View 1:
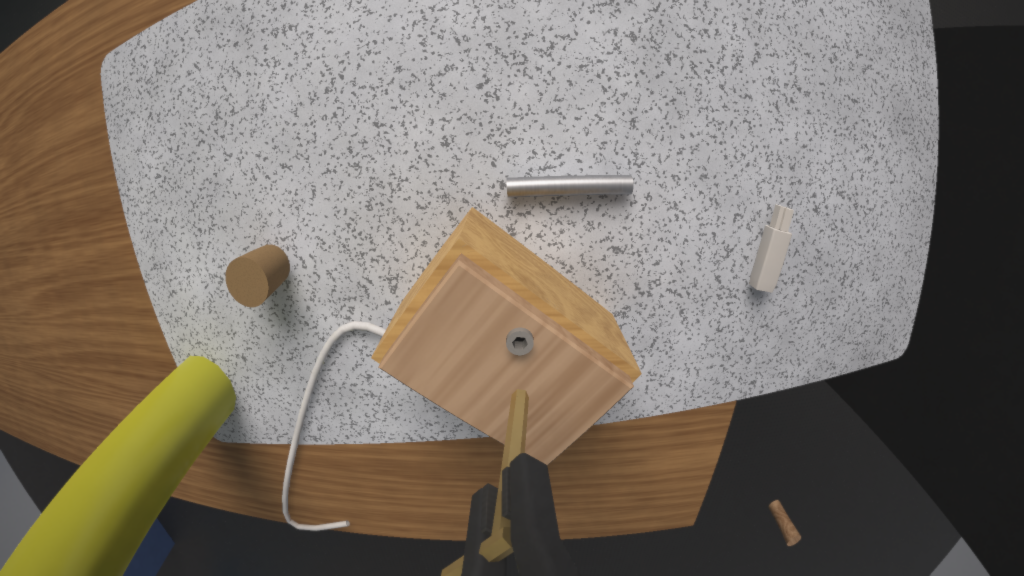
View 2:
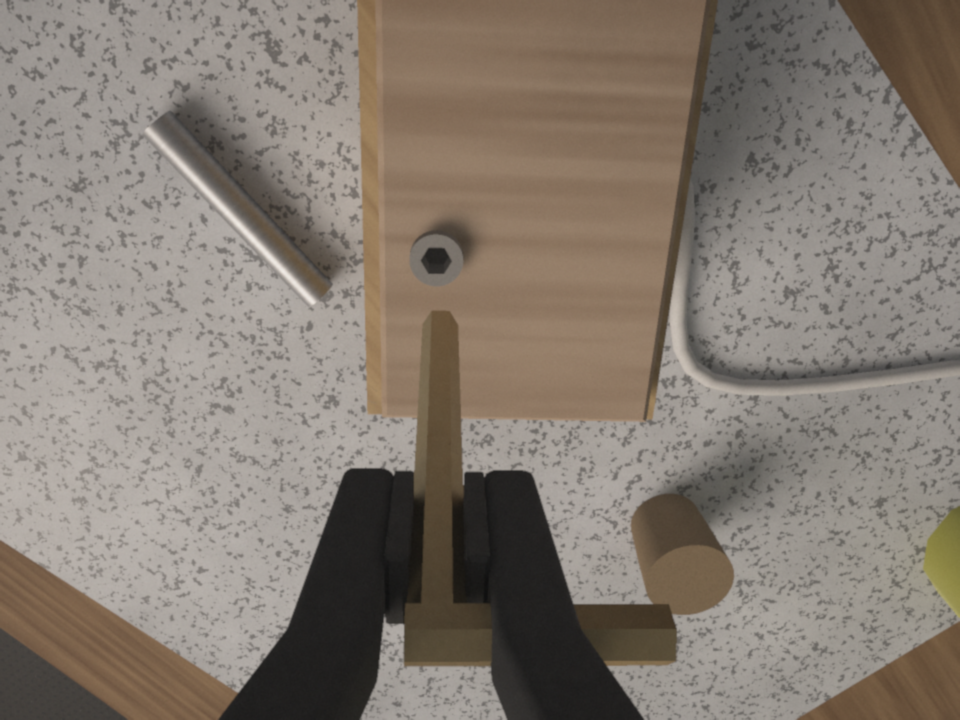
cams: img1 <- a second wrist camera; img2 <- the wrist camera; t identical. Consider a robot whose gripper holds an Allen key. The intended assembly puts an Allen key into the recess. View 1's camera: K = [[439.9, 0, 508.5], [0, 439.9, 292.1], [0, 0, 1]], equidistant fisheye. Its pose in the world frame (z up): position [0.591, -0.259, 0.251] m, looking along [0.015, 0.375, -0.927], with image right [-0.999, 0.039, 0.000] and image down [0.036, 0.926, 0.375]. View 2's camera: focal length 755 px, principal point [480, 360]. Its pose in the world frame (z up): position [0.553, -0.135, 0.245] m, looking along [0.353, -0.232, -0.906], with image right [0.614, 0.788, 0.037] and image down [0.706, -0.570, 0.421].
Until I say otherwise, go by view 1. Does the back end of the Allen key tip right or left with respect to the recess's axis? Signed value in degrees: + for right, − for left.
-4
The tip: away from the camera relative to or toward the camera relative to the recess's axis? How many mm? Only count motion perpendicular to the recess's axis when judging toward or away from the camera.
1.1 mm away
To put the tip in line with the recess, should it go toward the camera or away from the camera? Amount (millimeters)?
1.1 mm toward
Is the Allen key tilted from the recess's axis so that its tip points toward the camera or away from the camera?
away
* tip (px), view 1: [520, 395]
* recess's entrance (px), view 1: [519, 343]
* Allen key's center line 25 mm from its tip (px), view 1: [515, 438]
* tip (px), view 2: [440, 323]
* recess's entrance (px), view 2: [436, 260]
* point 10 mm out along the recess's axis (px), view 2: [435, 275]
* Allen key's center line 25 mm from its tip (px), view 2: [439, 402]
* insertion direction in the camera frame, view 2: [-0.04, -0.42, 0.91]
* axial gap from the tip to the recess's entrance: 36.8 mm
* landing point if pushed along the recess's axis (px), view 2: [442, 260]
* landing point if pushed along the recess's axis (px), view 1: [518, 345]
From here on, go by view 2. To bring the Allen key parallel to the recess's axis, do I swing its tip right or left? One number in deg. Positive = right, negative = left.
0
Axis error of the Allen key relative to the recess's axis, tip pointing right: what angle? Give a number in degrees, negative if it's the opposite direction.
0
